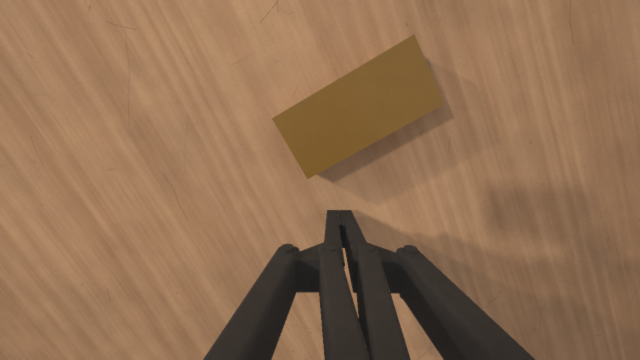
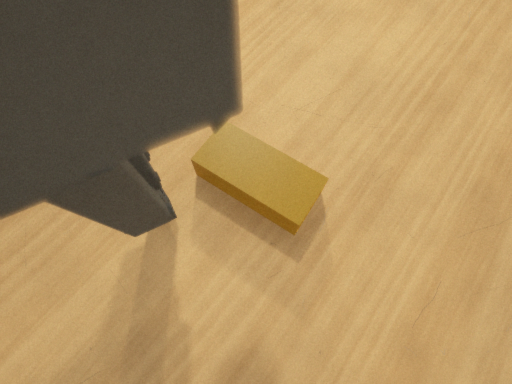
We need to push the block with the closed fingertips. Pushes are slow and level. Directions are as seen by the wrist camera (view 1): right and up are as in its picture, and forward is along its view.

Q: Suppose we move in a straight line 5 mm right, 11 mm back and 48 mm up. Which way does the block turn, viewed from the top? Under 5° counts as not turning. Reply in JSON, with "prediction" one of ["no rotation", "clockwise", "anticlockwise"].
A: {"prediction": "clockwise"}
